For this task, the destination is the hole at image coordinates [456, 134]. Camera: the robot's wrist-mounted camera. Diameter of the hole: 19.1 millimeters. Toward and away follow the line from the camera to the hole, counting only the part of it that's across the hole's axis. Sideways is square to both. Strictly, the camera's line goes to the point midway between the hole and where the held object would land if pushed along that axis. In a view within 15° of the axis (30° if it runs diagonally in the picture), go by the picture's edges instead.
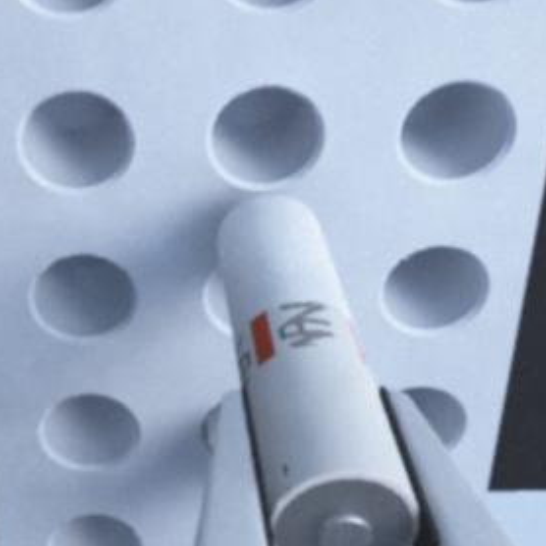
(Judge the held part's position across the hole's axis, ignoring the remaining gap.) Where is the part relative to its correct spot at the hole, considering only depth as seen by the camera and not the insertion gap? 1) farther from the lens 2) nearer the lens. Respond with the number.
1
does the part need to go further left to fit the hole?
no
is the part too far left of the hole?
yes
